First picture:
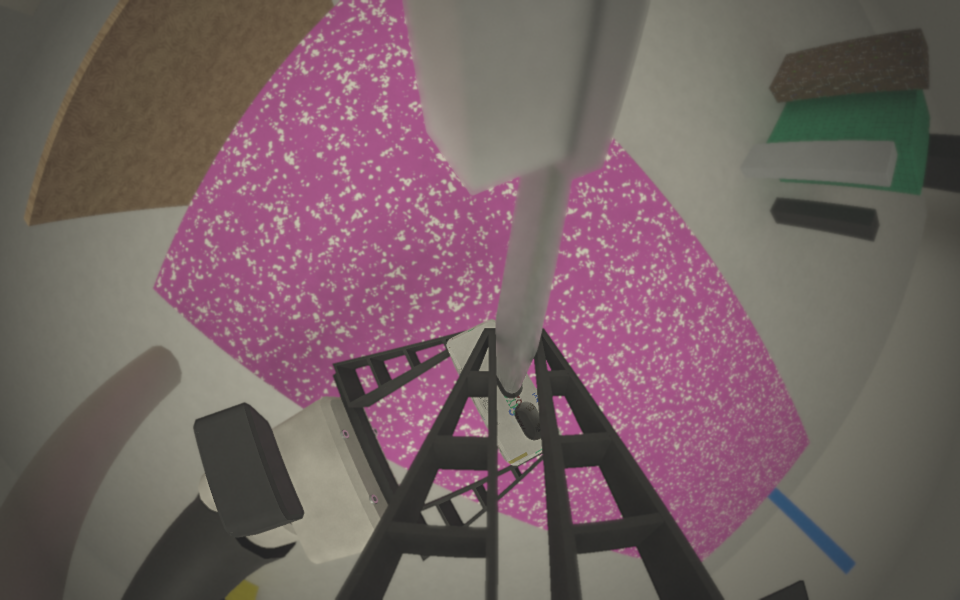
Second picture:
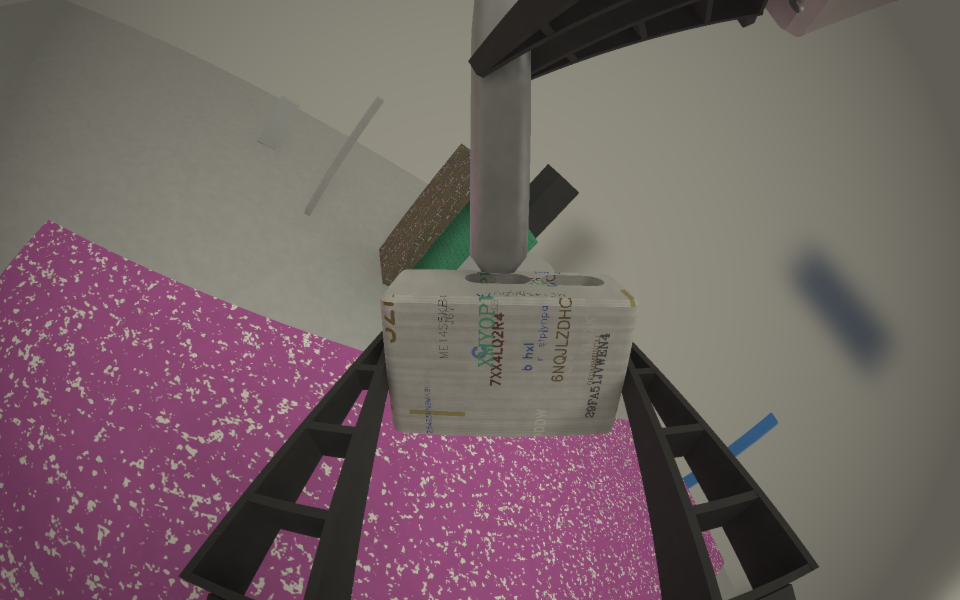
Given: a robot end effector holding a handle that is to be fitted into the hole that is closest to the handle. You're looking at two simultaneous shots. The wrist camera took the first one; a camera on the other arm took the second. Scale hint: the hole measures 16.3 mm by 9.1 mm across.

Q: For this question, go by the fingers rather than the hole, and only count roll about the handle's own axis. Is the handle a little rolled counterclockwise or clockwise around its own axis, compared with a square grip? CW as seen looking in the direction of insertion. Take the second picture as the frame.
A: Counterclockwise

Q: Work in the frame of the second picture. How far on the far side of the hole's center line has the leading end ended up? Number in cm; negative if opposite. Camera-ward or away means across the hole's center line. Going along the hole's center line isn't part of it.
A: -0.01

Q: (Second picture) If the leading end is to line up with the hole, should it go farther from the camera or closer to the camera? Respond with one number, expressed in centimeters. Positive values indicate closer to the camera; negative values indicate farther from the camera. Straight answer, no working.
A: -0.01

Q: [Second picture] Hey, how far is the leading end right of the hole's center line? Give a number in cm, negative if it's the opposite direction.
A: 0.00

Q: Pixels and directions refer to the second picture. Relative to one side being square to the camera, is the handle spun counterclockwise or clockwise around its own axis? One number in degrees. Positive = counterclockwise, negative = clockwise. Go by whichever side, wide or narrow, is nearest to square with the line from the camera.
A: +2.5
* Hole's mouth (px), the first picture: (506,379)
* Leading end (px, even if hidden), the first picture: (506,378)
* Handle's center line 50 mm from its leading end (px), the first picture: (514,341)
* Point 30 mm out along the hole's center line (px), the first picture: (511,361)
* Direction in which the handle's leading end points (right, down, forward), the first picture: [0.05, 0.41, 0.91]
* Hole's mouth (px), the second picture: (497,278)
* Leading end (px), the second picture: (498,271)
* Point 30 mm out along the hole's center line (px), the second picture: (501,154)
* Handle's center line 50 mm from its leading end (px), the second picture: (501,64)
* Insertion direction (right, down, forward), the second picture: [-0.01, 0.95, 0.32]
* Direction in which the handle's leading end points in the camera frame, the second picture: [-0.01, 0.94, 0.33]
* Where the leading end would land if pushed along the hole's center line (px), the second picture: (497,278)
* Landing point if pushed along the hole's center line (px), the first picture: (506,379)

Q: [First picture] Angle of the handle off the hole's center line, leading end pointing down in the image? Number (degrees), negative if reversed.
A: +0.1
